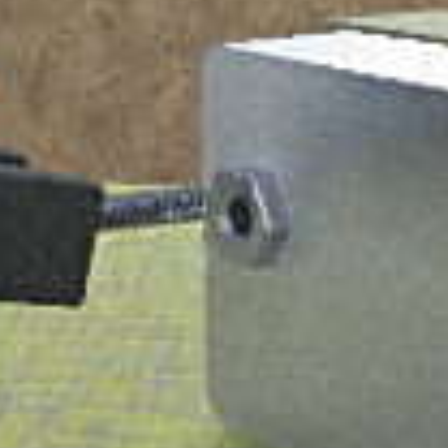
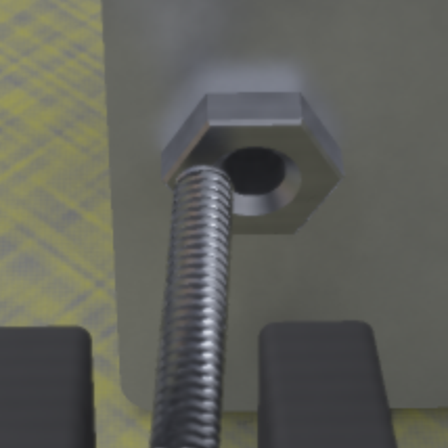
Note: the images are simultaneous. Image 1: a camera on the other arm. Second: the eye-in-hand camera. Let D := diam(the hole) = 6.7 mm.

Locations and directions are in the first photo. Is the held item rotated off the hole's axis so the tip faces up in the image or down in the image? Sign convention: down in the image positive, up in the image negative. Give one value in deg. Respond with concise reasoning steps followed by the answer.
Tip at (201, 202)
10 mm back along its center line: (148, 208)
If it were straight, that would be at (150, 212)
The difference has a component of 4.7 px up in the image
At about 6.35 px/mm, that's 4.7 / 6.35 = 0.7 mm
Its rear end leans asin(0.7 / 10) = 4° that way, so its tip points down in the image
So: 4

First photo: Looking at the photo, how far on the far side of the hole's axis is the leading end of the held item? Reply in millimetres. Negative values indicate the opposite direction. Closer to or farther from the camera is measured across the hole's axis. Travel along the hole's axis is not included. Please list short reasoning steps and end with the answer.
The first photo: tip at (201, 202), hole at (233, 218)
The second photo: tip at (204, 186), hole at (253, 181)
Let g be the gap along the axis, d the offset away from the first photo's camera, and s the offset downward in the first photo
s ≈ -3.7 mm
In the first photo it looks 4.6 mm out along the axis: 0.81 g + 0.59 d + 0.01 s = 4.6
In the second photo it looks -4.8 mm across the axis (right is positive): -0.96 d + 0.27 s = -4.8
Solving: g = 2.8 mm, d = 4.0 mm
So: 4.0

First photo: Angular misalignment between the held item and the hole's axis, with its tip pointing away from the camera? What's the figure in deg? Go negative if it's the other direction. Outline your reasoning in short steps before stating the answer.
Tip at (201, 202)
10 mm back along its center line: (148, 208)
If it were straight, that would be at (150, 212)
The difference has a component of 1.7 px away from the camera
At about 3.33 px/mm, that's 1.7 / 3.33 = 0.5 mm
Its rear end leans asin(0.5 / 10) = 3° that way, so its tip points towards the camera
So: -3

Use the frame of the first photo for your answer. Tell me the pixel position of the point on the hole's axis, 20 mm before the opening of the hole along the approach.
(129, 241)

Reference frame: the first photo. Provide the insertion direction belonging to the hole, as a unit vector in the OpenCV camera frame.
[0.72, -0.13, 0.68]

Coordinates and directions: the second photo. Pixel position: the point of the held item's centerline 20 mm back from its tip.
(193, 336)

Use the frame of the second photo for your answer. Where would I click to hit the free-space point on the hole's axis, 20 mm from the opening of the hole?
(263, 335)

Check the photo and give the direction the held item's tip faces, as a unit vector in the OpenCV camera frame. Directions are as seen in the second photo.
[0.05, -0.62, 0.78]

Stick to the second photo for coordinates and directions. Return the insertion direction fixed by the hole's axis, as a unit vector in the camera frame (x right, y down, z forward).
[-0.02, -0.66, 0.75]

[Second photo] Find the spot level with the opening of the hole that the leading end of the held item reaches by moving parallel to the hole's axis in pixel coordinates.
(203, 166)

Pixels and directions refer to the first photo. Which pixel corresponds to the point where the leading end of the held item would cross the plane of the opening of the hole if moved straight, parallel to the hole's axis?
(215, 199)

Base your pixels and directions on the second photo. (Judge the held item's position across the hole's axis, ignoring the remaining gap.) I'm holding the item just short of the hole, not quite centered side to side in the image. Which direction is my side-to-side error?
Leftward.

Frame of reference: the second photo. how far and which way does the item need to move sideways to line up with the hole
4.8 mm right
